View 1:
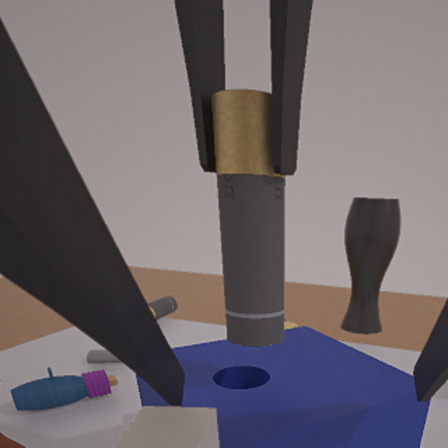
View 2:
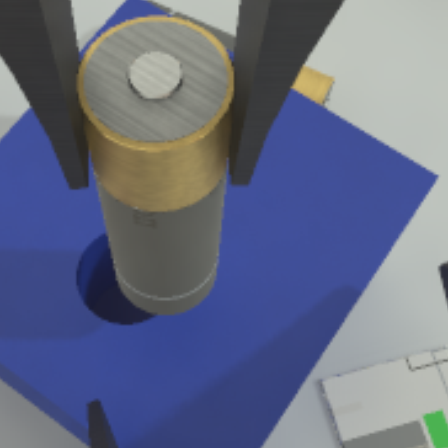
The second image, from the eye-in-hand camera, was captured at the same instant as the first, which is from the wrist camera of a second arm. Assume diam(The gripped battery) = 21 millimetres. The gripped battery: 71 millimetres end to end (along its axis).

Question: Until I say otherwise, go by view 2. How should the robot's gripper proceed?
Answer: Tilt the gripped battery's rear end 2° closer to the camera, pivoting on its bottom. Move the gripped battery 8.8 mm left and 5.1 mm farther from the camera. Then guide it straight in.
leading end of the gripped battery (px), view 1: x=255, y=338
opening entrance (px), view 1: x=241, y=376
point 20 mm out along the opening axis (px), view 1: x=239, y=329
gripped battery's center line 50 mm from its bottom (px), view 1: x=251, y=181
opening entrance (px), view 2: x=126, y=275
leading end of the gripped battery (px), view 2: x=166, y=267
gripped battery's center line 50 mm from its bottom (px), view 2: x=159, y=152
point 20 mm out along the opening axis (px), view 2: x=122, y=245
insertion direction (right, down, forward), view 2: [0.00, 0.38, 0.92]
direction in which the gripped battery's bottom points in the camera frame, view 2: [0.02, 0.42, 0.91]
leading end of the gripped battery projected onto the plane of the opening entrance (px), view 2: x=166, y=293
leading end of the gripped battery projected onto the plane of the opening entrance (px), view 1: x=257, y=385

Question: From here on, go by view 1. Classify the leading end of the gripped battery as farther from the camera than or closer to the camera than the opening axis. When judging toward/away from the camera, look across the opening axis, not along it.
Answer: closer

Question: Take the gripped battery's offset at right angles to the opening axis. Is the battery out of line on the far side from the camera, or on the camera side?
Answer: On the camera side, 8.2 mm.
